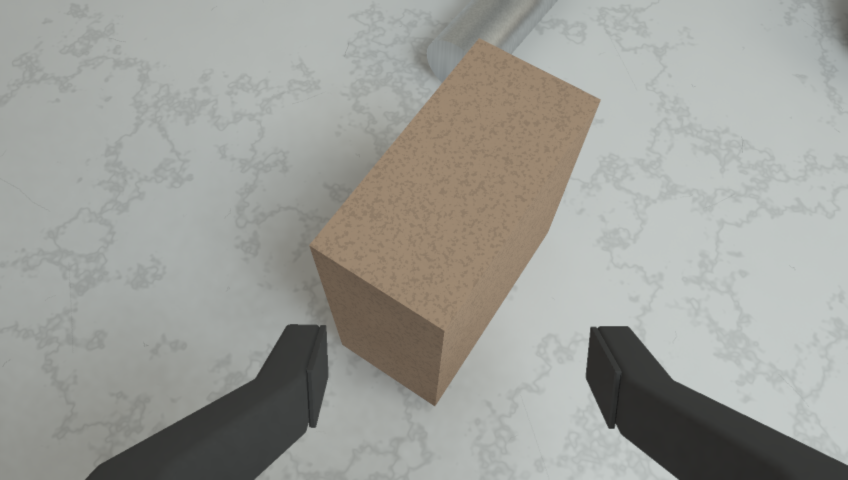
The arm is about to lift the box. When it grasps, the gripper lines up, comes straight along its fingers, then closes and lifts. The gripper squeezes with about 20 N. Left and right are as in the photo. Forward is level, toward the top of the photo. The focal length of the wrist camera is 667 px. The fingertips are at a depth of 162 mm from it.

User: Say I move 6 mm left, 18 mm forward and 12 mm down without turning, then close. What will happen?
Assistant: It slips out as the fingers close.

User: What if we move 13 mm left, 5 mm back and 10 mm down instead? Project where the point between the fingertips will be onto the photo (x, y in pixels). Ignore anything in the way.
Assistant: (404, 383)

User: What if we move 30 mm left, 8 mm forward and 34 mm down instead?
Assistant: (347, 358)

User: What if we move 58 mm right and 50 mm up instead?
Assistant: (804, 270)

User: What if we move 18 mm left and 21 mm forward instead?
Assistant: (384, 272)

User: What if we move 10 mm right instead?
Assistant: (497, 351)
